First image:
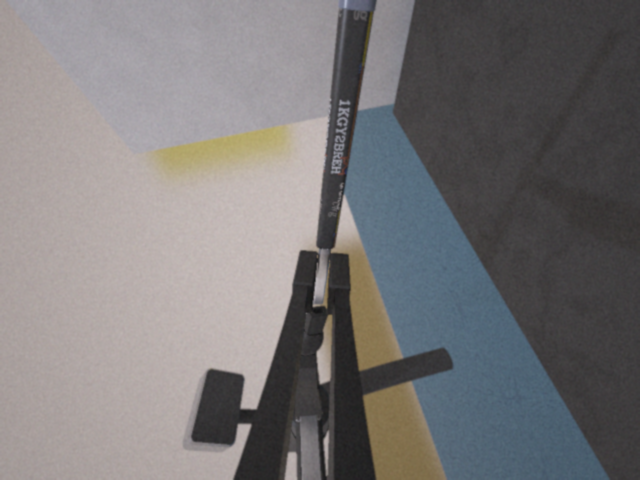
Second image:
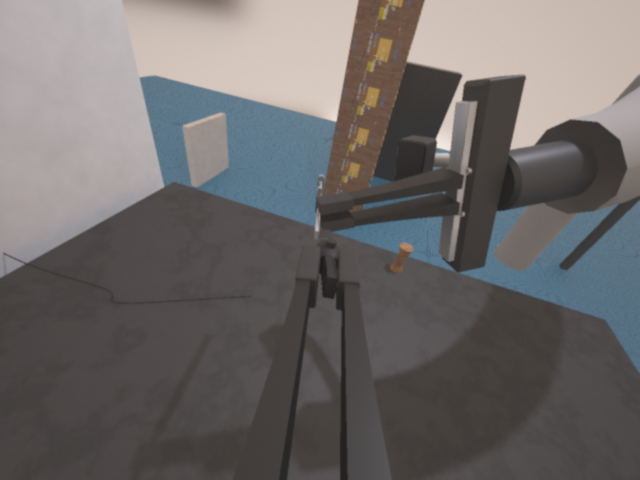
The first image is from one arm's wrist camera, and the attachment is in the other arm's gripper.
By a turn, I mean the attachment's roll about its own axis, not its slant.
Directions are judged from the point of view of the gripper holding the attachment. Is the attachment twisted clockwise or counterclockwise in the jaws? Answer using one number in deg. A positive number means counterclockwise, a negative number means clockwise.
-8.9
